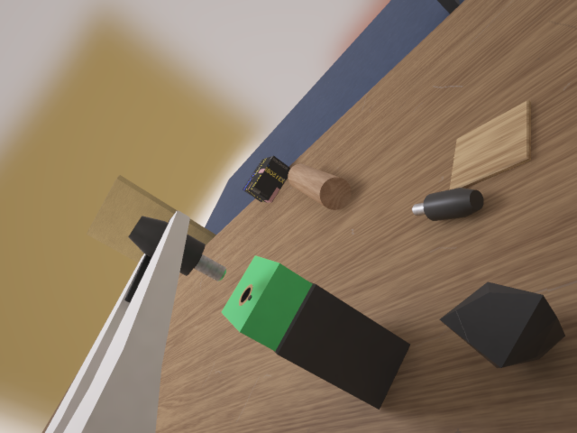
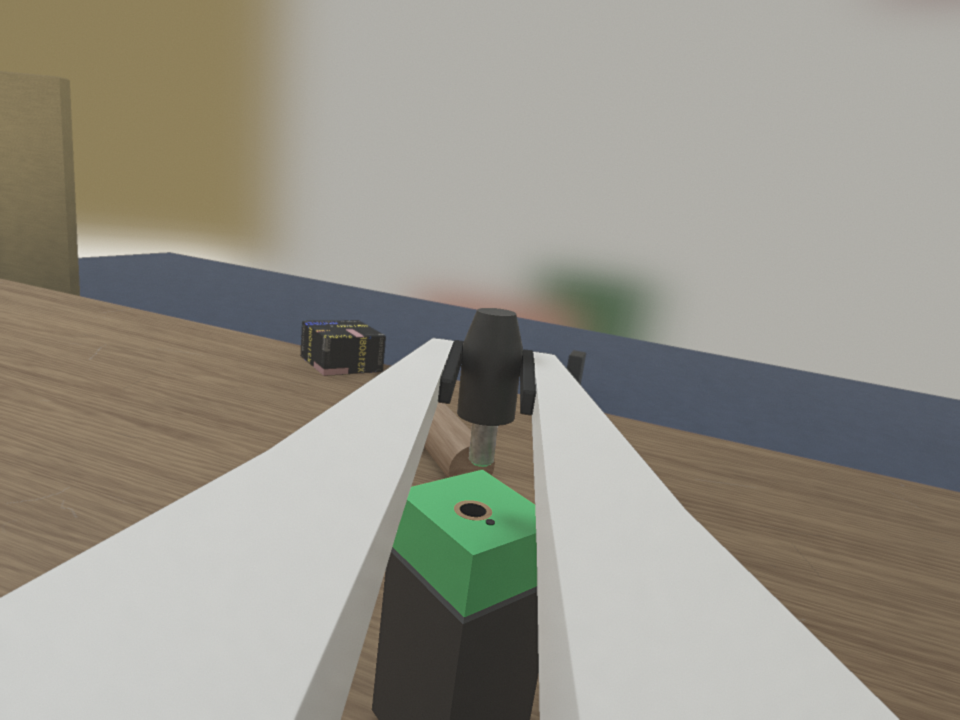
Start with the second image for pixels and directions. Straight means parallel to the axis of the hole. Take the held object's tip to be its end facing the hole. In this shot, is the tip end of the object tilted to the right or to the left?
It's tilted to the right.
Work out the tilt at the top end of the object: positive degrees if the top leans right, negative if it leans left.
-1.9°
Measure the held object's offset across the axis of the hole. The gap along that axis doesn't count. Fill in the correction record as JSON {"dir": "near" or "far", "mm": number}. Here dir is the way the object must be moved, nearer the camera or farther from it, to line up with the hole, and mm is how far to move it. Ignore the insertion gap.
{"dir": "near", "mm": 2.5}
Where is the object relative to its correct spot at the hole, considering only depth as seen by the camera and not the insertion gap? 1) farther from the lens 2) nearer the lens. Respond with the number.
1
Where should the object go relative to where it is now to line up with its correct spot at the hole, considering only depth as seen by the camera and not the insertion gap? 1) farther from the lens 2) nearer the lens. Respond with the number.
2
